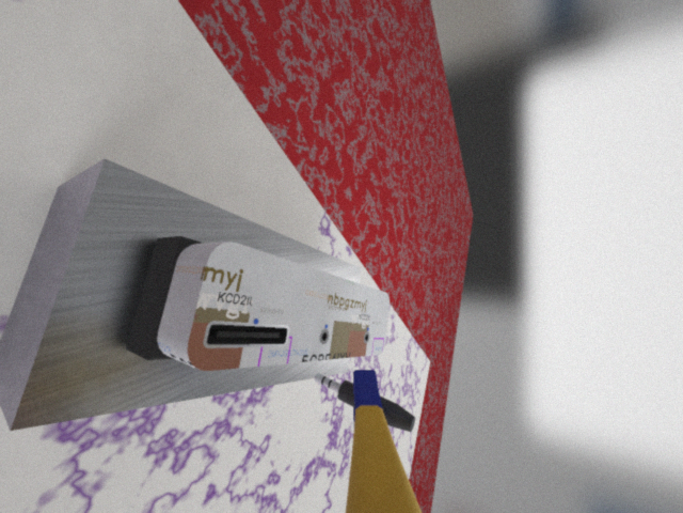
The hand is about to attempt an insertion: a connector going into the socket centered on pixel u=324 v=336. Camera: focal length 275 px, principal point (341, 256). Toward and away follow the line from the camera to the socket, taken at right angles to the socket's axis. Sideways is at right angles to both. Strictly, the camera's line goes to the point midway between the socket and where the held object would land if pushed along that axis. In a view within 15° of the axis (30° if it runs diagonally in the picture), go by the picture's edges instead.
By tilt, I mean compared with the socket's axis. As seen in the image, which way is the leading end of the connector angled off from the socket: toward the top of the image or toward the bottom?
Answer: top
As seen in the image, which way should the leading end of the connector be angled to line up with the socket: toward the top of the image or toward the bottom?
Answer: bottom
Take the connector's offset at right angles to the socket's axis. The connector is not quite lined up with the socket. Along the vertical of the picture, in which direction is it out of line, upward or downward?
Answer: Downward
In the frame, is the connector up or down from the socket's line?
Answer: It's down from the line in the frame.
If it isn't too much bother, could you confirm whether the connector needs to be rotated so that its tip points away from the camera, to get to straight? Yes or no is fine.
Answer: Yes
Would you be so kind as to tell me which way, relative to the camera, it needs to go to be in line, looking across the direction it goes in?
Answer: Away from the camera
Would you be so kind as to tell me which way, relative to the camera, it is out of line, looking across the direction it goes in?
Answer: Toward the camera
